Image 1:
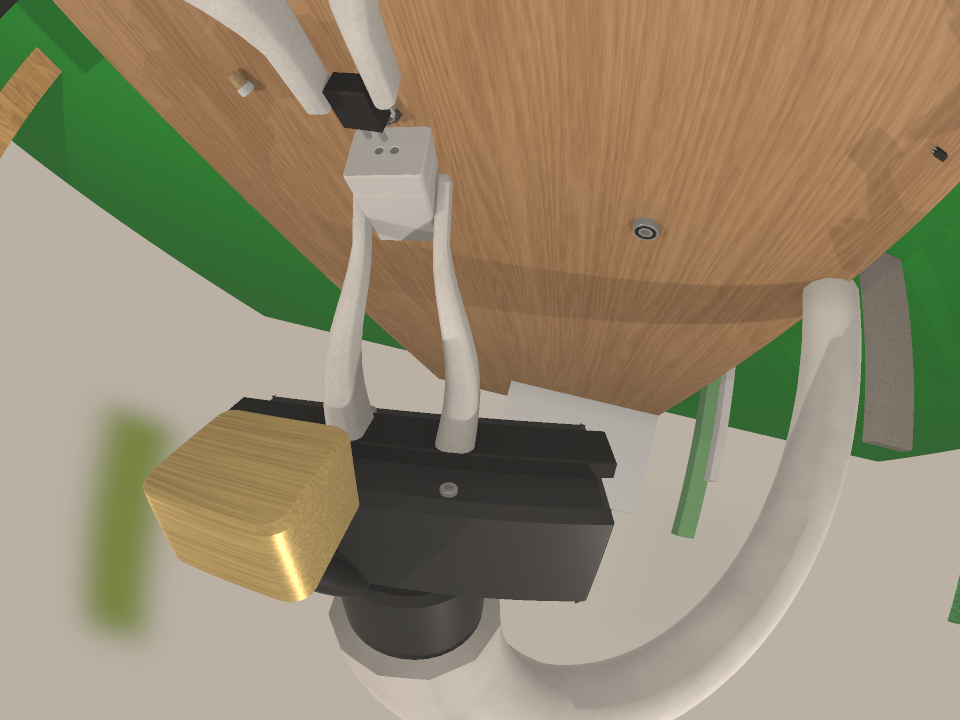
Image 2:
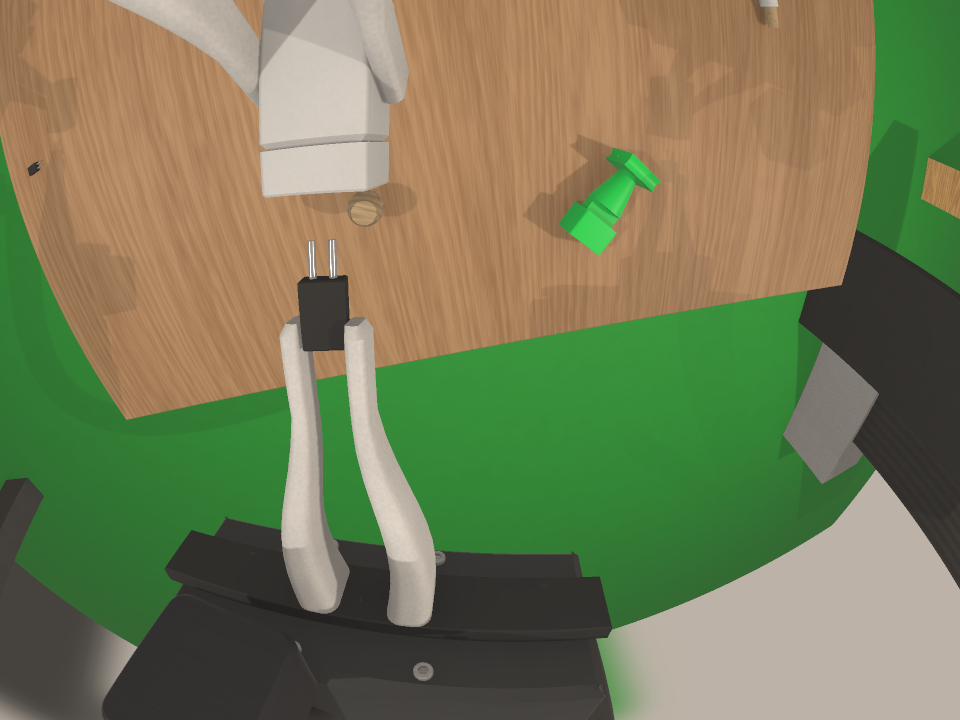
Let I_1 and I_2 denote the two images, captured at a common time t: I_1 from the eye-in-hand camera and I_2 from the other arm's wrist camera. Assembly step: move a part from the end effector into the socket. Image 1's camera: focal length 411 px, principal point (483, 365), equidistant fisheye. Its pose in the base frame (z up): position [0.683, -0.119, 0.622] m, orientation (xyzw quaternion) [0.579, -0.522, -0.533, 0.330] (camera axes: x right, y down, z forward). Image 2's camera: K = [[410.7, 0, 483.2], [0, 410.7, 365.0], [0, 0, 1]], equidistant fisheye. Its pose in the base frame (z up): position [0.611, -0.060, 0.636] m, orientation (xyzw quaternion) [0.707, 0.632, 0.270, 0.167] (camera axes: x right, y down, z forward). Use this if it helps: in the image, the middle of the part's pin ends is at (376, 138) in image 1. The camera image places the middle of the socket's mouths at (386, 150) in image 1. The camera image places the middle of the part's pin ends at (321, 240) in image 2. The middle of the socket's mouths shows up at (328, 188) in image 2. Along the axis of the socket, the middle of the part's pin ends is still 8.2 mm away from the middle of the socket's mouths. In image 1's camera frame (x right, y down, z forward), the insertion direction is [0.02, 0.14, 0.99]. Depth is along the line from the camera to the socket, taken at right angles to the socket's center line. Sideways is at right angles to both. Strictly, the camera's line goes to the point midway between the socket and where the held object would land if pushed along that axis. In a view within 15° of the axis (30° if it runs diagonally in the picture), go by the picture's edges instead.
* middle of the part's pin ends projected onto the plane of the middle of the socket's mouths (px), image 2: (318, 191)
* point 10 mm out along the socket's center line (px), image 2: (331, 246)
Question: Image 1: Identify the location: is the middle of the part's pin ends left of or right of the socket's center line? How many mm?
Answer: 1.0 mm left
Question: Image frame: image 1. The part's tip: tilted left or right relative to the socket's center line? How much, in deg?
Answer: 3° right
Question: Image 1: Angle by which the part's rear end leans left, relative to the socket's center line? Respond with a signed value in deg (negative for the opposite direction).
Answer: 3
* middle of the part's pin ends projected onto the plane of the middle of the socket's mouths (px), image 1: (385, 161)
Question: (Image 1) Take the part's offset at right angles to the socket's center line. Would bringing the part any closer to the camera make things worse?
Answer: Yes
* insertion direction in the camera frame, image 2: [0.05, -0.86, -0.50]
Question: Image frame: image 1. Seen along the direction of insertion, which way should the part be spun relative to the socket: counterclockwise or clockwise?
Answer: It should be spun counterclockwise.
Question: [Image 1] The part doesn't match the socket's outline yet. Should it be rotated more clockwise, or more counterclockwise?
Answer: It should be rotated more counterclockwise.
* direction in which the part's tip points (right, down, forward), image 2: [0.05, -0.92, -0.39]
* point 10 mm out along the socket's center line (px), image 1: (375, 121)
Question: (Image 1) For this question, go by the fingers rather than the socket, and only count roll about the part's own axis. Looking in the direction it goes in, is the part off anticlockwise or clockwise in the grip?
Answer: clockwise
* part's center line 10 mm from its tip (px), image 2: (324, 299)
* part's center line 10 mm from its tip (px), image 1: (362, 110)
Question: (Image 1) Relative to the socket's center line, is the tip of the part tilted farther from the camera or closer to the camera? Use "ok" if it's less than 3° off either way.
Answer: farther
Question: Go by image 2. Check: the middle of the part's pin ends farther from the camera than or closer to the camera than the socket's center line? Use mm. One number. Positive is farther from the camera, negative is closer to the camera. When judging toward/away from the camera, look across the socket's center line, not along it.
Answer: -2.7
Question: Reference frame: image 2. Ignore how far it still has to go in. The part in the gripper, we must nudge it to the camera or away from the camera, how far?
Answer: Away from the camera, 2.7 mm.
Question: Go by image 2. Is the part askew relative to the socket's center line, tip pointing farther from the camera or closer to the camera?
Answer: farther
